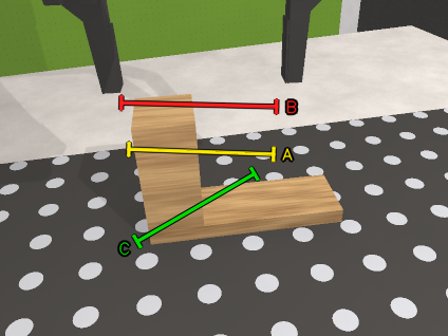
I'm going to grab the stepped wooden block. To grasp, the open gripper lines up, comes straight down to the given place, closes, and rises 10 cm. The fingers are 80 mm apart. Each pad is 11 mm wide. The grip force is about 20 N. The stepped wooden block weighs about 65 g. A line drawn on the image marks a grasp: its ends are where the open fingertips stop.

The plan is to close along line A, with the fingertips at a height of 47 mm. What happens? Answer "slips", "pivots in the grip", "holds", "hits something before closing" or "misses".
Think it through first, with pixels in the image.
Open fingertips: (128, 149) and (273, 154)
Way in: clear.
The fingers overlap it by 26 mm from their tips.
Width at the pads: 32 mm
Once gripped, the pads press on it about 10° from head-on.
Weight: about 65 g
Center of mass: (196, 179), 14 mm horizontally from the middle of where it's gripped
The pads can hold that.
Answer: holds
